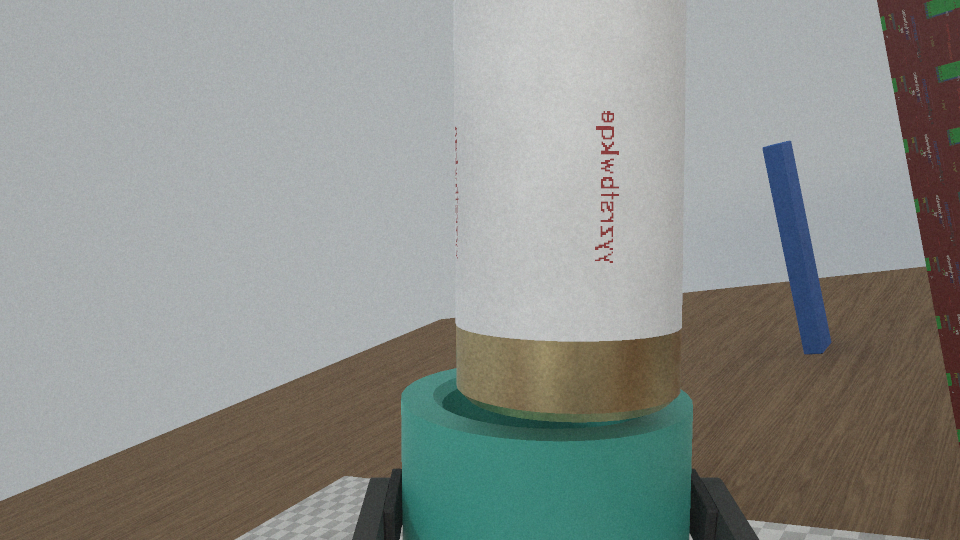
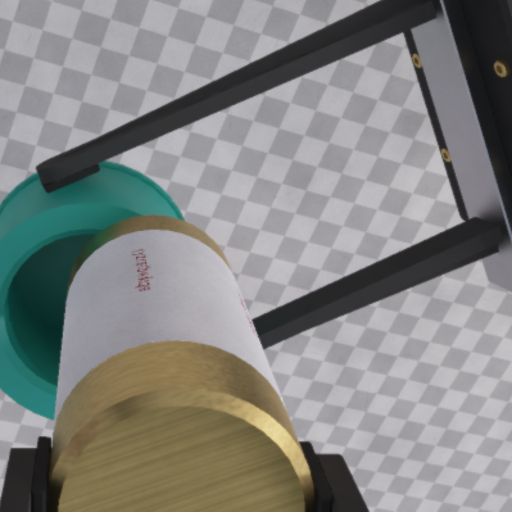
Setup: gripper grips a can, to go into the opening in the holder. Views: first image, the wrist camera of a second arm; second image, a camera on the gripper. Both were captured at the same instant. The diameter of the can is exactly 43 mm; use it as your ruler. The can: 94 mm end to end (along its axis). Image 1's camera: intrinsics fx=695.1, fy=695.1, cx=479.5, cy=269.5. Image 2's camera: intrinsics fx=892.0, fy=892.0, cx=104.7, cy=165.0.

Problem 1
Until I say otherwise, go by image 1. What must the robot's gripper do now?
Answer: Shift the can 5 mm left and 18 mm away from the camera. Then guide it straight in.

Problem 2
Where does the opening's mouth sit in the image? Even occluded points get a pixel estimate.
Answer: (544, 393)

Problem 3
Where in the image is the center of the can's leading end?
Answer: (566, 393)

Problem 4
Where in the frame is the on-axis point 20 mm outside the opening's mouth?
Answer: (545, 304)

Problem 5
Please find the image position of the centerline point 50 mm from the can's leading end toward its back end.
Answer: (567, 135)

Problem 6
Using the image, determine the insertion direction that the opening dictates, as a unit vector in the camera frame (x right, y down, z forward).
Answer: [0.00, 1.00, 0.09]

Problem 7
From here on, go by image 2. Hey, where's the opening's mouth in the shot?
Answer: (88, 317)

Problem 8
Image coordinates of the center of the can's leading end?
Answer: (150, 291)

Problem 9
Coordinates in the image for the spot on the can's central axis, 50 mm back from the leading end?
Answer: (163, 384)

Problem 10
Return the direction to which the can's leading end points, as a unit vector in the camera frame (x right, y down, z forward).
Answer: [0.00, -0.24, 0.97]

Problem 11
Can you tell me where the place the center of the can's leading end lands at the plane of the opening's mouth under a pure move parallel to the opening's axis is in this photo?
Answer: (149, 285)

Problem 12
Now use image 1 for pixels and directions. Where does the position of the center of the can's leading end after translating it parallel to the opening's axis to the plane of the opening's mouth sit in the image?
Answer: (566, 418)

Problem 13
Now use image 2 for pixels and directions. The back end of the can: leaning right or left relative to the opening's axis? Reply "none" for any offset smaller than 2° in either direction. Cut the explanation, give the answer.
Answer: none

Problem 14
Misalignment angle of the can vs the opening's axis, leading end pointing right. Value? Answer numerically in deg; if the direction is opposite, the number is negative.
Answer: 1.3
